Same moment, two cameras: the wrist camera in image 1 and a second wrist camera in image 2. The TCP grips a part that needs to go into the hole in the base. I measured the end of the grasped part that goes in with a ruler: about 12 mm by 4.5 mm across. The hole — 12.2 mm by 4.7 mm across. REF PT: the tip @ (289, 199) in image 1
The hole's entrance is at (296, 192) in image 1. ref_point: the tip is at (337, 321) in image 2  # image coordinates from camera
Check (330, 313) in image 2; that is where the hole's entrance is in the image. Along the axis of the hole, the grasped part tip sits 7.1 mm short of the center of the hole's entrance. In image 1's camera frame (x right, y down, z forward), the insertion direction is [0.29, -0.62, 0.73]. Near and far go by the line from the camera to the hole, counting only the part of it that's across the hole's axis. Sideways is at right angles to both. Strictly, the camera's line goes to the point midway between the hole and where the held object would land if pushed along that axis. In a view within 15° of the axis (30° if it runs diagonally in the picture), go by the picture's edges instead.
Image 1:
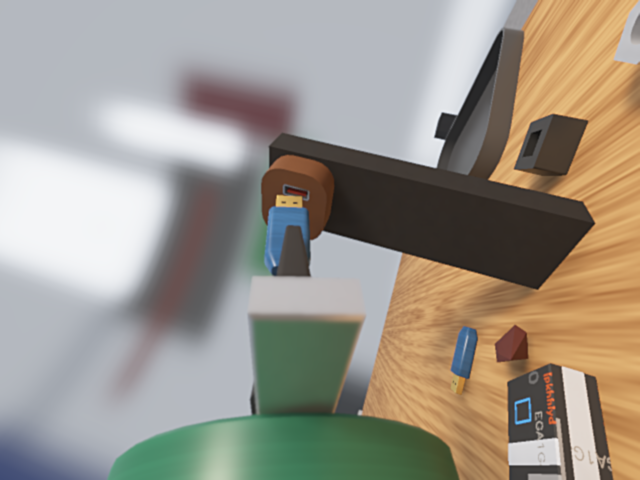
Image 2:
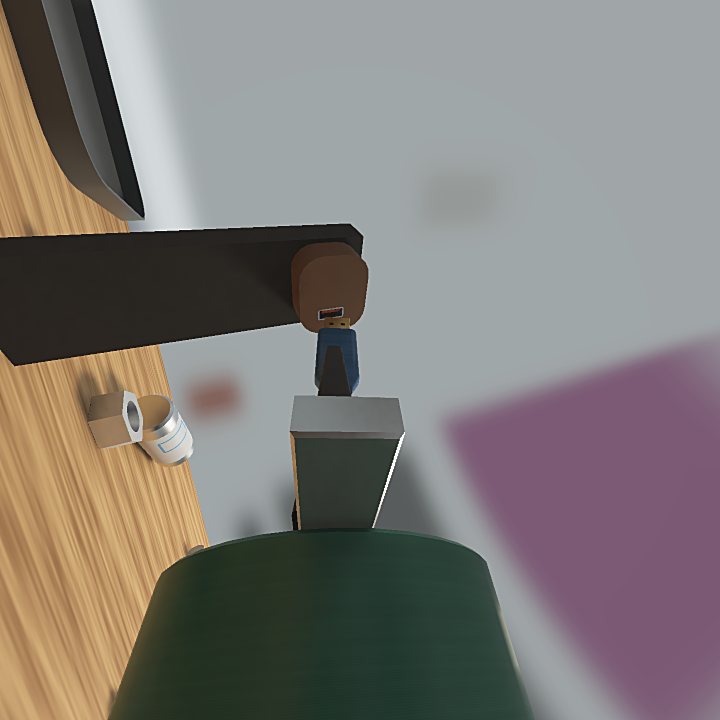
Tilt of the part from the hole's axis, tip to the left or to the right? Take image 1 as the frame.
left
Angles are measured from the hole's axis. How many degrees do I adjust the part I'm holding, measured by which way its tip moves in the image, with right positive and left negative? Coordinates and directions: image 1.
18°
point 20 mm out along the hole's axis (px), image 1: (280, 215)
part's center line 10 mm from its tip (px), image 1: (289, 212)
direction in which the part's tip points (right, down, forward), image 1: [-0.05, -0.67, 0.74]
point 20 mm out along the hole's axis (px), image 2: (344, 336)
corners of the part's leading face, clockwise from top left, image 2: (324, 316), (349, 317), (348, 325), (324, 324)
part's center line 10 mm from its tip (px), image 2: (336, 333)
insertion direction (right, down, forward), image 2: [-0.39, -0.64, 0.66]
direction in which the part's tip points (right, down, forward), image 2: [-0.05, -0.67, 0.74]
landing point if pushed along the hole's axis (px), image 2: (332, 313)
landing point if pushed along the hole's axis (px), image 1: (294, 192)
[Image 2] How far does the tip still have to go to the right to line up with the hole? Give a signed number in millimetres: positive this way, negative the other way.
-0.7
